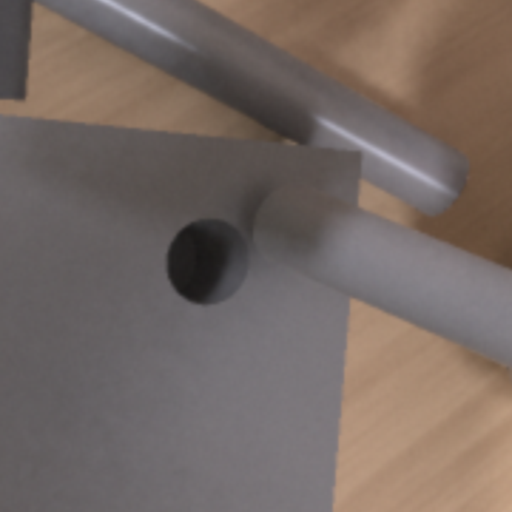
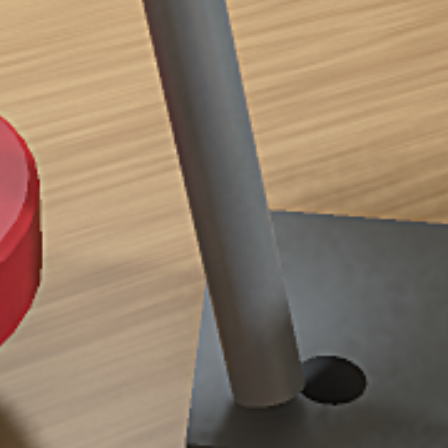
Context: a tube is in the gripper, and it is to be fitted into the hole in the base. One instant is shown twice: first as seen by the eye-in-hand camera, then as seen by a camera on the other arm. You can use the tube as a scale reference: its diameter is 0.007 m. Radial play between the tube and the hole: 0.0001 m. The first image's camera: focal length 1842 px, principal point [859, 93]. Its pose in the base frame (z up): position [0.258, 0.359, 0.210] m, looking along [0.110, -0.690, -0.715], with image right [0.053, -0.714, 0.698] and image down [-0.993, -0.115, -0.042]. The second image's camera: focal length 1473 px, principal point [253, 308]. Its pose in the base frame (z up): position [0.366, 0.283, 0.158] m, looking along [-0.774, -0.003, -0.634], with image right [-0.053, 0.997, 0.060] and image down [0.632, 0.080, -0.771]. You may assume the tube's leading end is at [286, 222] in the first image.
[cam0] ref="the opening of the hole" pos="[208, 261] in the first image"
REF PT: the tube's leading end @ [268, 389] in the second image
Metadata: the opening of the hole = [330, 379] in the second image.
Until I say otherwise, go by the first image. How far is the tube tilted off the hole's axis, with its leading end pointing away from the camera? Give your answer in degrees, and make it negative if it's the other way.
-16
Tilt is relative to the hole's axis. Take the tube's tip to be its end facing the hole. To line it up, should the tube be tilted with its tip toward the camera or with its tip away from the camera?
Tilt it 16° with its tip away from the camera.
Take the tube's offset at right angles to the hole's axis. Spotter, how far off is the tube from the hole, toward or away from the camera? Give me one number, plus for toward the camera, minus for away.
-6.0 mm
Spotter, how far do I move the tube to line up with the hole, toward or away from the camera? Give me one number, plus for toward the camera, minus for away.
+6.0 mm
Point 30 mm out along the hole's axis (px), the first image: [395, 271]
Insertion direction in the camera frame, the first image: [-0.70, 0.04, 0.72]
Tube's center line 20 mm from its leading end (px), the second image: [226, 193]
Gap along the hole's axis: 1.5 mm
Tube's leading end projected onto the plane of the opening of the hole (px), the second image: [267, 400]
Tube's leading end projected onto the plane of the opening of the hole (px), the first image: [278, 222]
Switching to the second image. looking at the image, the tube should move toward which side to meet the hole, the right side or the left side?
the right side
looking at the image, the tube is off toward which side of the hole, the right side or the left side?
the left side
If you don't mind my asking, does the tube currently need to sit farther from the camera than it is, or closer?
farther
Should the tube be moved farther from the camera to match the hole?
Yes
